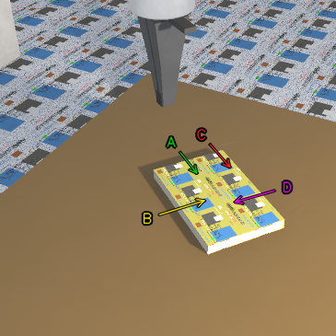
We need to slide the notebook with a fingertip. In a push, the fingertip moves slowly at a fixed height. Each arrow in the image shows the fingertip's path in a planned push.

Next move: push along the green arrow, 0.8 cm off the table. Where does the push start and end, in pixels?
From [180, 152] to [196, 173]

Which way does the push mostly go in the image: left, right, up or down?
down

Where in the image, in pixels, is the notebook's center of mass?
[215, 197]

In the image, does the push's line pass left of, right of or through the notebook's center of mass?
Through it

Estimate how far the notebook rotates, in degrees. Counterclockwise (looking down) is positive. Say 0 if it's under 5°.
0
